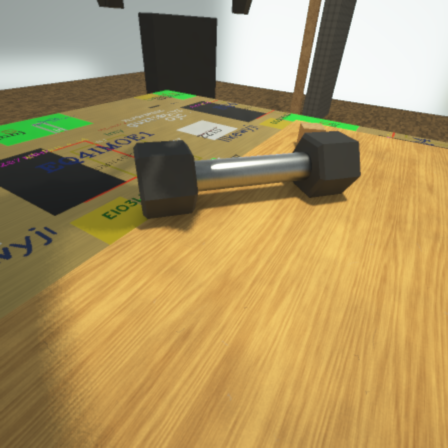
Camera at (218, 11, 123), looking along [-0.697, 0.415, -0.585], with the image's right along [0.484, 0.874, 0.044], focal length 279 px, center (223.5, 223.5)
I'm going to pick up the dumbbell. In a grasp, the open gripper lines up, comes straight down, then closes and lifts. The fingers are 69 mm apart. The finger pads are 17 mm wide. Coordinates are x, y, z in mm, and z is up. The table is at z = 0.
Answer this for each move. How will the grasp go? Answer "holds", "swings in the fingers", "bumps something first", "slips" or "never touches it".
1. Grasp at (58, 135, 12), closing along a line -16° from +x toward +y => holds
